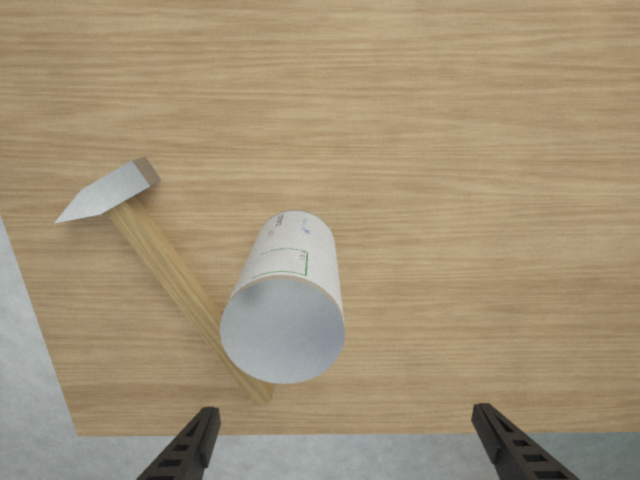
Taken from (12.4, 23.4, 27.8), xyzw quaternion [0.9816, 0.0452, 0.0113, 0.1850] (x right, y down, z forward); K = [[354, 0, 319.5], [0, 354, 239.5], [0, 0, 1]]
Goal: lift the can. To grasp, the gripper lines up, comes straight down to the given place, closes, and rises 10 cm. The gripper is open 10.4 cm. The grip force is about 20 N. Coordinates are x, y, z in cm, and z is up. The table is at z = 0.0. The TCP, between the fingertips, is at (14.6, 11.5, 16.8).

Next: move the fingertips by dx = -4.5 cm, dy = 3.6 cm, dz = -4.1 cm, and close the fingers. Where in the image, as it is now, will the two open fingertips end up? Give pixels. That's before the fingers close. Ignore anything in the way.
(147, 281) and (364, 278)

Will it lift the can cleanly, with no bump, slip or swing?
No.

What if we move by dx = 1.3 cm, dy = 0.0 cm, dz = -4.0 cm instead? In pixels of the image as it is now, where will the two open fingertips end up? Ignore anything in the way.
(265, 353) and (465, 350)

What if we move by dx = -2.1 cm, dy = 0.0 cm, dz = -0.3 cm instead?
(170, 406) and (419, 403)

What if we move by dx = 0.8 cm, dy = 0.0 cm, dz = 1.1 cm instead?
(234, 439) and (504, 435)

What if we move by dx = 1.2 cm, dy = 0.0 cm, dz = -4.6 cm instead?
(264, 344) and (458, 342)

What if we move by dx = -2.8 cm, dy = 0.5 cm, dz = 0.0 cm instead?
(151, 400) and (408, 397)

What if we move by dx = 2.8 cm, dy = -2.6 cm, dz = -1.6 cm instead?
(287, 431) and (501, 428)

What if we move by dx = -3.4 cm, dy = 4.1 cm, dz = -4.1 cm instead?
(169, 274) and (388, 272)
